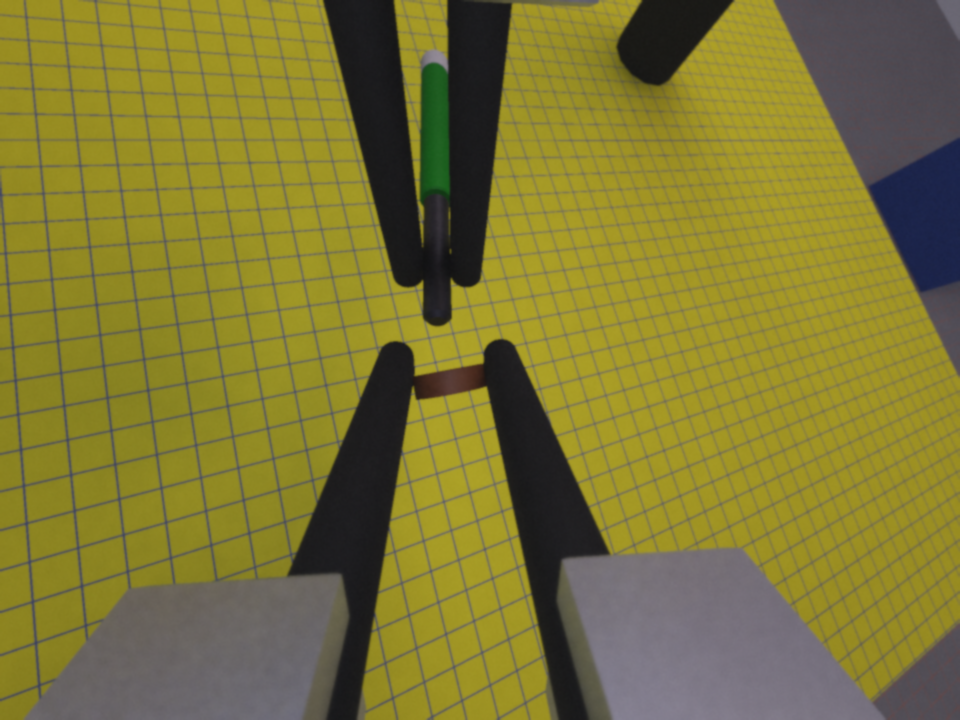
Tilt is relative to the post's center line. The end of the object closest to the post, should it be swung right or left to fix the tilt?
It should be swung right.
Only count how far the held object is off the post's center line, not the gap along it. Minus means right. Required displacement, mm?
2.7 mm
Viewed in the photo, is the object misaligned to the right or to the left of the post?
Right
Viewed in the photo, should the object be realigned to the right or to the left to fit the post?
Left
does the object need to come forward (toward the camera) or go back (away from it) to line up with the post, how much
forward, 3.5 mm
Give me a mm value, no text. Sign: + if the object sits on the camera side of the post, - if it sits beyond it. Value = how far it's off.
-3.5
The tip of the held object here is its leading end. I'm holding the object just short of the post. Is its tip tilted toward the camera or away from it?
Toward the camera.
